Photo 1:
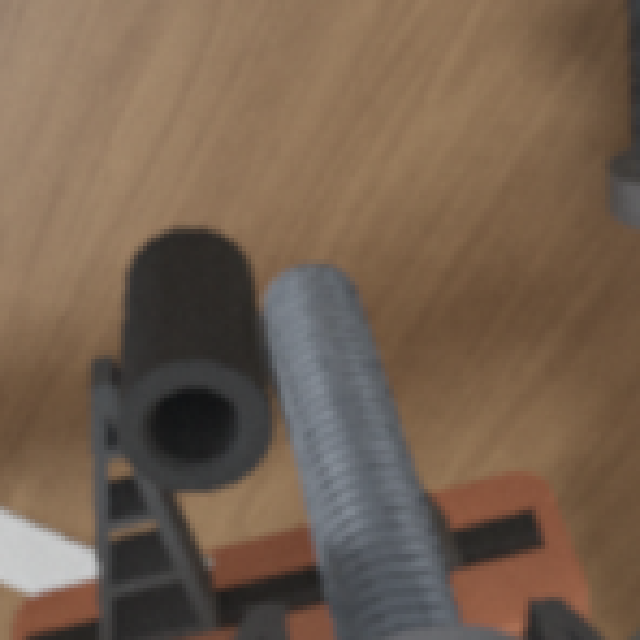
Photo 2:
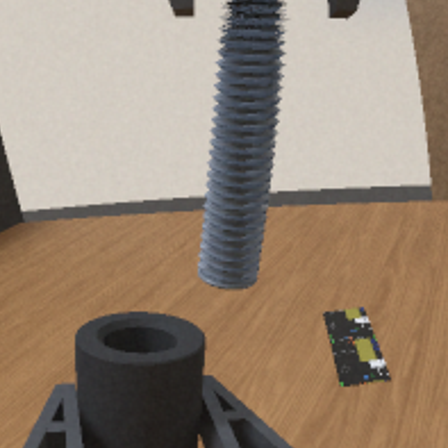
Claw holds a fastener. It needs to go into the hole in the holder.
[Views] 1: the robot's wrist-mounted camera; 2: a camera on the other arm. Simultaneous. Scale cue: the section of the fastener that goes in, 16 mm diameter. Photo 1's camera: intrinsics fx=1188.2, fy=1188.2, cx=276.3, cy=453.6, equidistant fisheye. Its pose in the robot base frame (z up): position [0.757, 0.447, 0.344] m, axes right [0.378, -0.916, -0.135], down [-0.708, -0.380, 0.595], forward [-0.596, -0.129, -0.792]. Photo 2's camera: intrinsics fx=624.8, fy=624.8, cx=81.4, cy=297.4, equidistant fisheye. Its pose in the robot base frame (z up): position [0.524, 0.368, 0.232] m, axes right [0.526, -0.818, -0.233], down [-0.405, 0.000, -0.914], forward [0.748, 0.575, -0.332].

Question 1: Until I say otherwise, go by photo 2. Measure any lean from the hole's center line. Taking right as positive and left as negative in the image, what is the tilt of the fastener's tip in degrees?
-3°
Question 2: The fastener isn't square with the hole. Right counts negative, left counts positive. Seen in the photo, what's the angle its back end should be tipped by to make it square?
3°
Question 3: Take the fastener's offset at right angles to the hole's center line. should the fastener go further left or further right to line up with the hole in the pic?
further left
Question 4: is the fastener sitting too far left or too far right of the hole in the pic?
too far right
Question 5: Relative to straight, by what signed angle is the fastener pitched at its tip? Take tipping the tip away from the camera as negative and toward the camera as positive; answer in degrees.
-9°
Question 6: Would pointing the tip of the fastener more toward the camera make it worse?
No
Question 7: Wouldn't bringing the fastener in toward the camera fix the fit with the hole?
Yes
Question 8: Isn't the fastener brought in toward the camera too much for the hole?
No
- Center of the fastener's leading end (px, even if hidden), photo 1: (310,300)
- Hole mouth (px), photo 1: (195,430)
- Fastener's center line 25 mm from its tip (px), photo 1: (337,399)
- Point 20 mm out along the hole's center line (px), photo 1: (197,497)
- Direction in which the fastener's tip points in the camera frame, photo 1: [-0.14, -0.68, 0.72]
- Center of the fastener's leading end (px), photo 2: (227,276)
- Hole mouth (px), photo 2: (140,334)
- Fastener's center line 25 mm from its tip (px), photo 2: (238,183)
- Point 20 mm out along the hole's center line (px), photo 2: (141,245)
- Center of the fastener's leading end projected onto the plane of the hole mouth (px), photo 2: (225,296)
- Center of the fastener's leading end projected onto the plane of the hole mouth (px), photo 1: (306,285)
